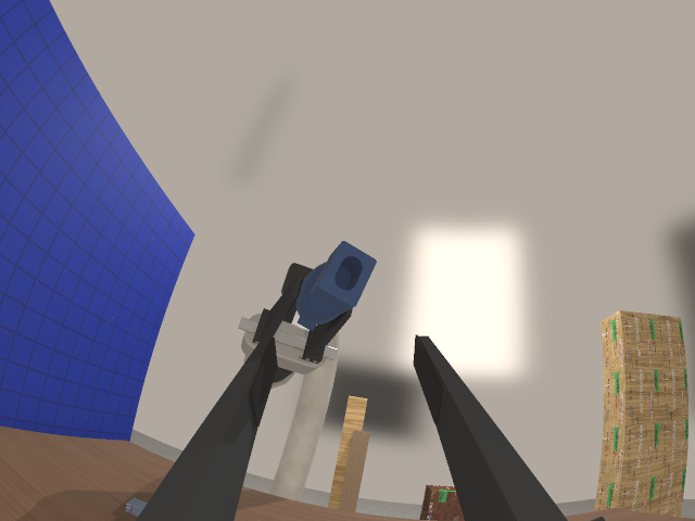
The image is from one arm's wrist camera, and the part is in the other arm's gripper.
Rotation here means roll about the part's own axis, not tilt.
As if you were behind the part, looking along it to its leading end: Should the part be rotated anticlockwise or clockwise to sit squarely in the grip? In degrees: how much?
clockwise, 10°
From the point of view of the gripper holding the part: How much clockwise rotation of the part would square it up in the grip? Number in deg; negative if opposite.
10
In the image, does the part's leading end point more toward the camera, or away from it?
toward
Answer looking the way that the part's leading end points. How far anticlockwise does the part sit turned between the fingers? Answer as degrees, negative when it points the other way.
10
